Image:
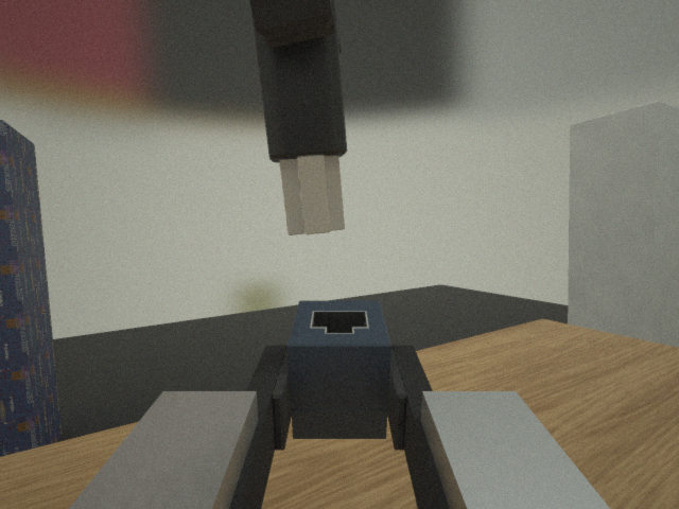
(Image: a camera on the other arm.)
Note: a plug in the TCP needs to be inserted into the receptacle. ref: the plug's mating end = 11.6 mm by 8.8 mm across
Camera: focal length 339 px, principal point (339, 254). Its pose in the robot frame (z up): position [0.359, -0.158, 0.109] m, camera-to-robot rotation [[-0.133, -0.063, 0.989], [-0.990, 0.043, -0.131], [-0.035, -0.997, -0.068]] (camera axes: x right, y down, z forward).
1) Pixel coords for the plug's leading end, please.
(315, 231)
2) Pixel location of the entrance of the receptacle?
(339, 319)
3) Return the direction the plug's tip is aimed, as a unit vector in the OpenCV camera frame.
[0.09, 0.98, 0.19]
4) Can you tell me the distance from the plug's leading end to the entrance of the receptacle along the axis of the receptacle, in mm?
21 mm
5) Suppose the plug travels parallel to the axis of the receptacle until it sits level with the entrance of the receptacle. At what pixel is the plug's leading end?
(317, 317)
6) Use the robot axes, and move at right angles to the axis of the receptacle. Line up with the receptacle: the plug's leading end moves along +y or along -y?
-y
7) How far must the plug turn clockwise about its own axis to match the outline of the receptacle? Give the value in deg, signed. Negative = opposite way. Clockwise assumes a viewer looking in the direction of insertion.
+11
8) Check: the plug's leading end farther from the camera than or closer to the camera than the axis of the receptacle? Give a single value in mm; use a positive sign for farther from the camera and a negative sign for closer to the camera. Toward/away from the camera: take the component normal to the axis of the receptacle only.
+1
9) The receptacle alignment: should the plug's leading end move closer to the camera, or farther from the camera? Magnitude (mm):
Closer, 1 mm
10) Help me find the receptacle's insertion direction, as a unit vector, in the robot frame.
[0.25, 0.00, -0.97]
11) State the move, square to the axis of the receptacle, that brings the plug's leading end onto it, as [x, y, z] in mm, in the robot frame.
[-1.7, -4.9, -0.5]
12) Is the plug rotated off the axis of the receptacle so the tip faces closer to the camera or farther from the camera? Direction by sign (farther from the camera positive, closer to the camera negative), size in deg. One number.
-8
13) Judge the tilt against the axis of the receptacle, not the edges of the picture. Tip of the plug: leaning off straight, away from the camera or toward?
Toward
